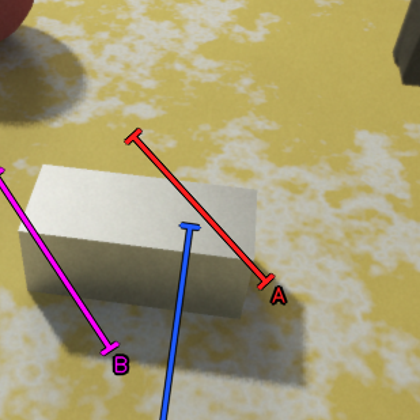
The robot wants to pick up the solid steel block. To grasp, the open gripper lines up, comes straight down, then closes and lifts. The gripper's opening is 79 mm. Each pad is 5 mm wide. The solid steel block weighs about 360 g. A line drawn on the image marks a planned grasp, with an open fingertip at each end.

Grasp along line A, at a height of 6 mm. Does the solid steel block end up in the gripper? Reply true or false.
false
